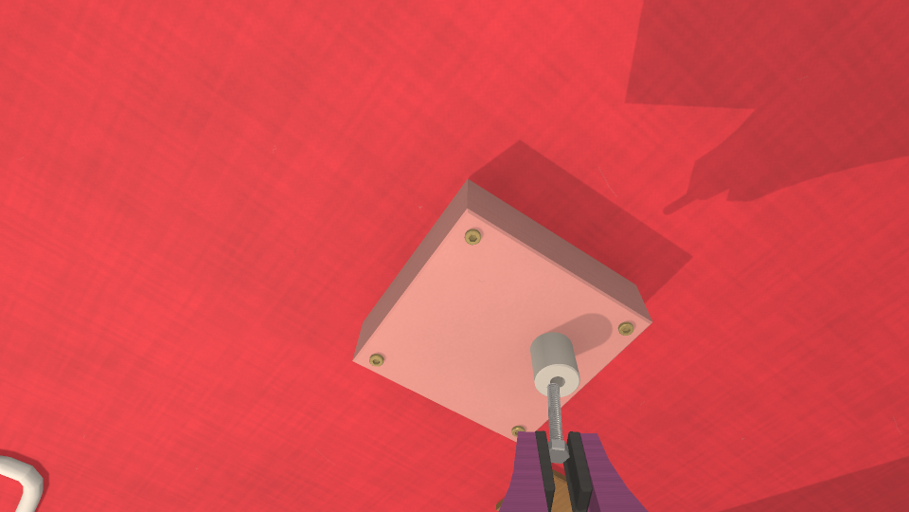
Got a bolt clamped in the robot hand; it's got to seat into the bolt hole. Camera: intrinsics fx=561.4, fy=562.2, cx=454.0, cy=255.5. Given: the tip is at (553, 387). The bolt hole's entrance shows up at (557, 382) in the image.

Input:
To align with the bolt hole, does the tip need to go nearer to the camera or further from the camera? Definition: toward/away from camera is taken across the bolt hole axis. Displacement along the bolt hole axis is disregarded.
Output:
Further
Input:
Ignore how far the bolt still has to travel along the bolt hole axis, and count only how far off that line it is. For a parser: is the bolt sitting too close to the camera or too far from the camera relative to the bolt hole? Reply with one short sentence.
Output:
It is too close to the camera.
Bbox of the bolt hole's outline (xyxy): [549, 376, 565, 387]
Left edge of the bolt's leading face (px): (547, 387)
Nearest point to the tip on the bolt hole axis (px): (564, 417)
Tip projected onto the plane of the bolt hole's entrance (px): (547, 352)
